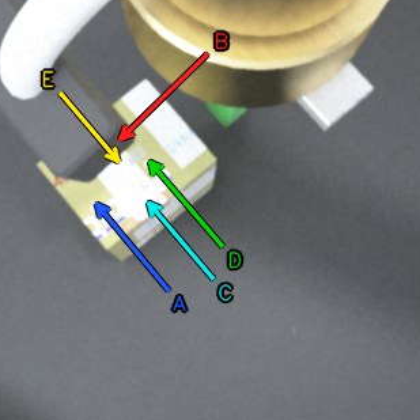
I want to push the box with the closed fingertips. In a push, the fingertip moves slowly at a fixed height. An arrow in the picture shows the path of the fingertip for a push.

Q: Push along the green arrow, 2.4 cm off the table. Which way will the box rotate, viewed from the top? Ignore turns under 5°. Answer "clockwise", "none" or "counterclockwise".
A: counterclockwise
